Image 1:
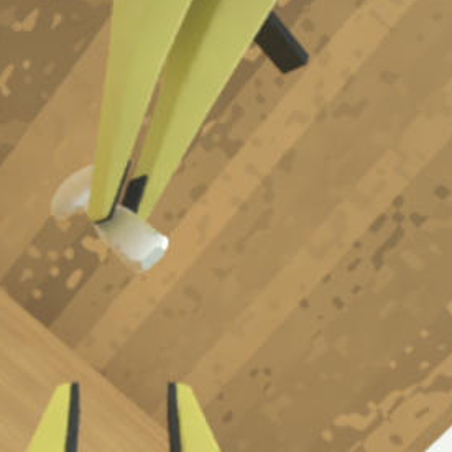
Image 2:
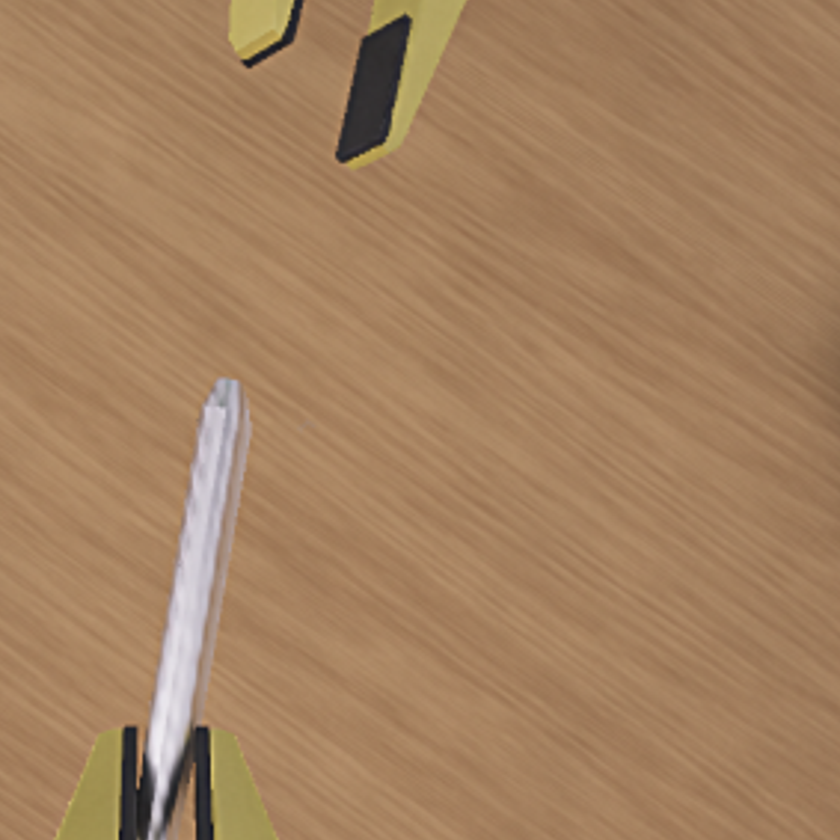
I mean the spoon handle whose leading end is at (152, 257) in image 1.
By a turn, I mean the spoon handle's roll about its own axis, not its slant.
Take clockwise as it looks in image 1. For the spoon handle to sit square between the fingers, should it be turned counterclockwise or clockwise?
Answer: Counterclockwise

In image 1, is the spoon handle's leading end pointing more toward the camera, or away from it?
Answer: Toward

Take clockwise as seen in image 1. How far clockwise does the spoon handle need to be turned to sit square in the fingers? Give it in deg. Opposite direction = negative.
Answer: -10

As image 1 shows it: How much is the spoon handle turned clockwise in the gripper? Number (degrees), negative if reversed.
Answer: +10
